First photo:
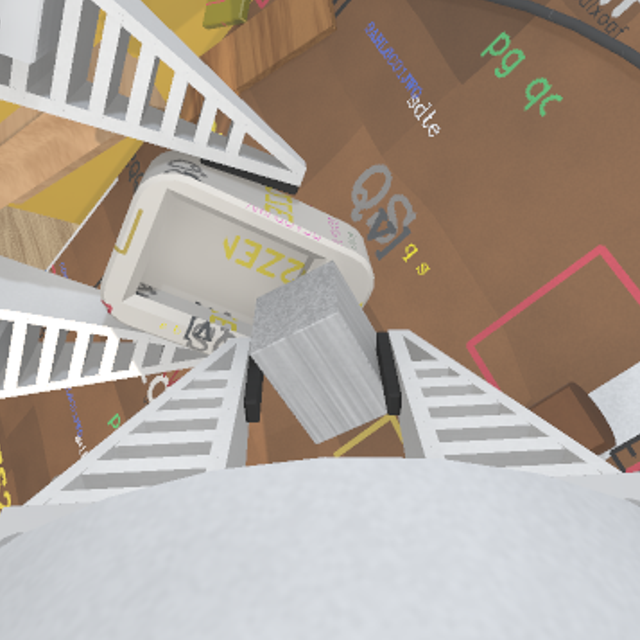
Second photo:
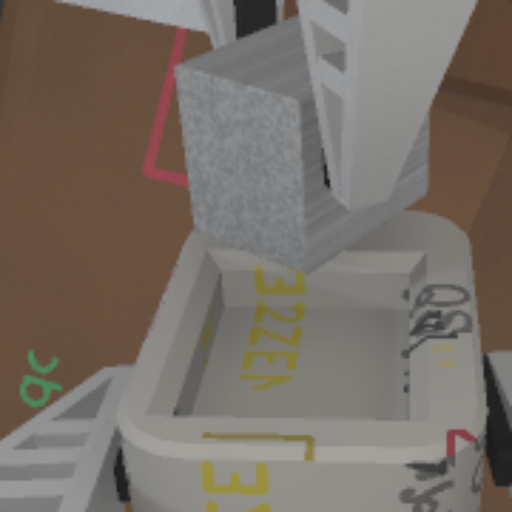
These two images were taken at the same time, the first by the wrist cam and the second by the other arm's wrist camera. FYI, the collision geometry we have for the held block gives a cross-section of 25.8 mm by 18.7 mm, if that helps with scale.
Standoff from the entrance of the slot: 2.6 mm
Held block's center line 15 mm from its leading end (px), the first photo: (325, 362)
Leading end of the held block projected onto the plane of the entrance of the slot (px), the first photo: (322, 318)
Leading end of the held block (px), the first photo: (323, 324)
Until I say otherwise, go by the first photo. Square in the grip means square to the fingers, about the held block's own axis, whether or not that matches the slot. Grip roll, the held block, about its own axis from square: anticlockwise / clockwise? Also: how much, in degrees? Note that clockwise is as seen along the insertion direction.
26° anticlockwise
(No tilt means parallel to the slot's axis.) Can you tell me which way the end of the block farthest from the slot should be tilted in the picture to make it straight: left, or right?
Right
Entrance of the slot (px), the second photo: (303, 323)
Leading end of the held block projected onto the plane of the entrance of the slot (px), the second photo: (314, 230)
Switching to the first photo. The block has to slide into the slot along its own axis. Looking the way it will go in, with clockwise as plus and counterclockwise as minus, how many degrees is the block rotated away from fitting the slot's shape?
+34°
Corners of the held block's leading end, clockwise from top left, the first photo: (256, 297), (333, 259), (385, 348), (314, 381)
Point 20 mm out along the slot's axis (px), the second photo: (295, 159)
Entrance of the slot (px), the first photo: (224, 280)
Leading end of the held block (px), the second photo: (314, 212)
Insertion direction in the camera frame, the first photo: [-0.09, -0.54, 0.83]
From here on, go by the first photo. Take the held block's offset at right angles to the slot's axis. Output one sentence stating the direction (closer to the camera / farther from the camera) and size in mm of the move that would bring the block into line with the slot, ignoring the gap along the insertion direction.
Move it 9.6 mm closer to the camera.
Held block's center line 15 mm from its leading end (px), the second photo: (309, 105)
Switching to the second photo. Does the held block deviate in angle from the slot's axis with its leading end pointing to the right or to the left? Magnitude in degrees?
0°
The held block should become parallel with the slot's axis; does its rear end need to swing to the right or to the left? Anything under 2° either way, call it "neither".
neither
